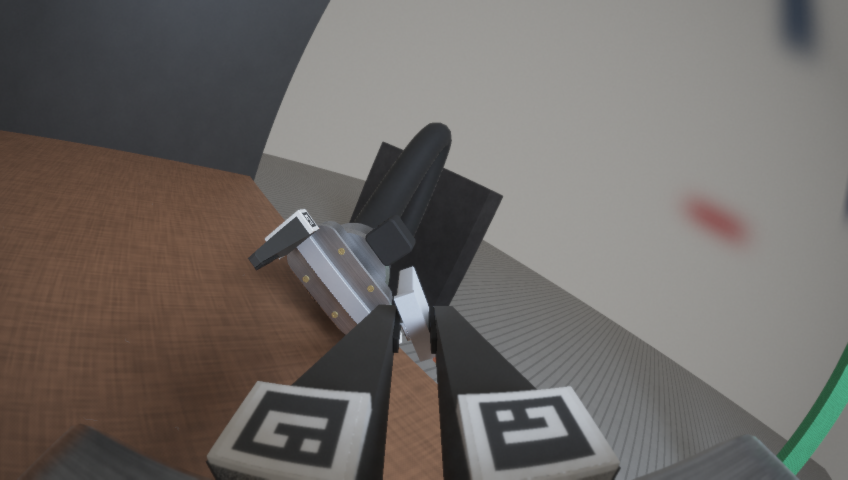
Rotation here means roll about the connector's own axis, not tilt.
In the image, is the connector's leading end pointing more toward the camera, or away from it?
Away

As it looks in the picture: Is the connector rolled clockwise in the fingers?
No

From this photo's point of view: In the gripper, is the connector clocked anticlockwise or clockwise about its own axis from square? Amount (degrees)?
20.5° anticlockwise

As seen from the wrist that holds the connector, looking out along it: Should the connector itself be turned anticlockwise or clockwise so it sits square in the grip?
Clockwise
